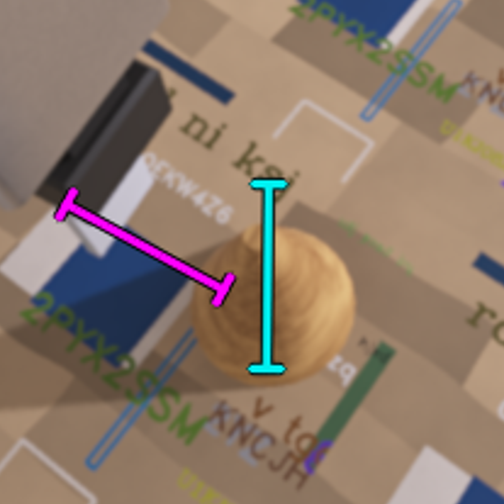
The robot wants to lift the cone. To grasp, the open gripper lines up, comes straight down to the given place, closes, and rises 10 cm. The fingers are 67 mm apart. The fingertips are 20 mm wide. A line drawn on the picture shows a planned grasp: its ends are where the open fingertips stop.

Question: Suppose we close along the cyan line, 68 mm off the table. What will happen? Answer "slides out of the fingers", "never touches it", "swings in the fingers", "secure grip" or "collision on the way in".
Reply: secure grip
